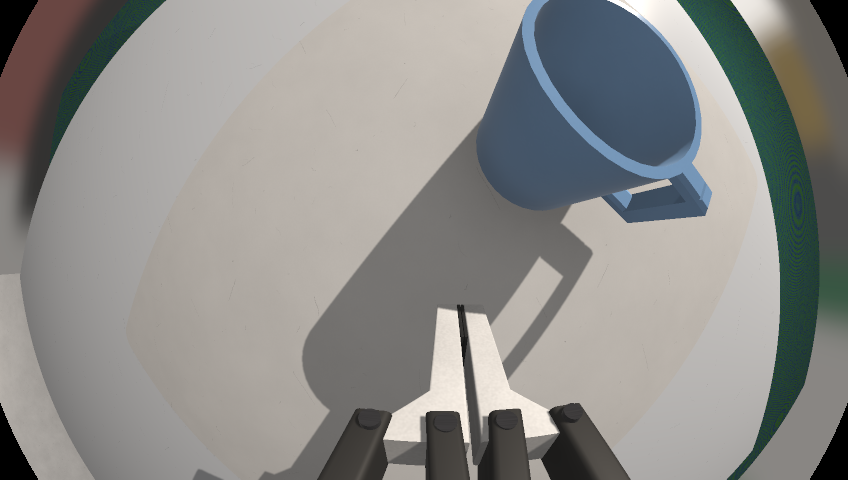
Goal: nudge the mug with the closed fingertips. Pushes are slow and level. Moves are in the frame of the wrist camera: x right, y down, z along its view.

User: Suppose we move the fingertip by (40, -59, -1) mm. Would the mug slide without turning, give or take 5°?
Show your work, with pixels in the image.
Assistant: The push goes from (458, 319) to (564, 155).
In the image, it goes mostly up.
The center of mass is at (575, 133). Projected to the push's height, it's at (591, 121).
The push's line passes through the center of mass.
Pushing up, through the center of mass, slides it with almost no turn.
Answer: Yes.
